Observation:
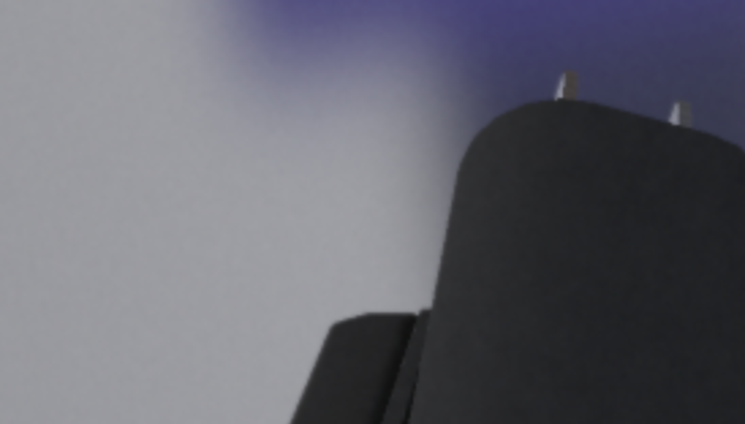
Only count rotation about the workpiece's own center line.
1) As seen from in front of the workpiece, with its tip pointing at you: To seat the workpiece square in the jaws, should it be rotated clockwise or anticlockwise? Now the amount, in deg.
clockwise, 20°

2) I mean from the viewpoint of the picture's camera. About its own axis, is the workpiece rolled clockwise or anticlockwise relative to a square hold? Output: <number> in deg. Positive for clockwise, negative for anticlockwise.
20

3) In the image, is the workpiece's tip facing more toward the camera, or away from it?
away
